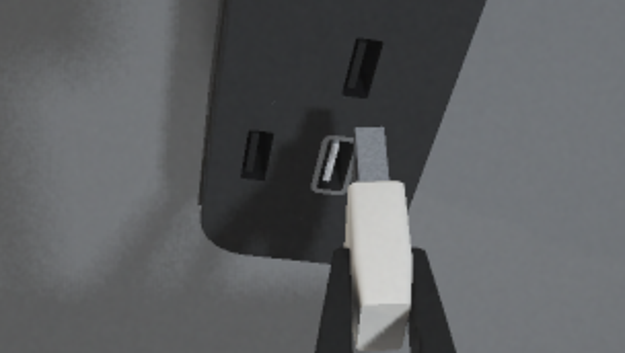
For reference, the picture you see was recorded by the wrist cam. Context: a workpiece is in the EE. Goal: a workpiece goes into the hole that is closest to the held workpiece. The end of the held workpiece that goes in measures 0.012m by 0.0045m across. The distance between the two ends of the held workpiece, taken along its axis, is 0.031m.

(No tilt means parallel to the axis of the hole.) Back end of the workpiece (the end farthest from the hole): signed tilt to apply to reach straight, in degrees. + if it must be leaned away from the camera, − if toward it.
-12.2°
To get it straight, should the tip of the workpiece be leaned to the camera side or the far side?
Lean it 12.2° to the far side.
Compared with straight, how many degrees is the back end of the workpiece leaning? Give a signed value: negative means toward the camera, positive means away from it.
+12.2°
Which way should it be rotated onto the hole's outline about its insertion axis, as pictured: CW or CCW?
CW
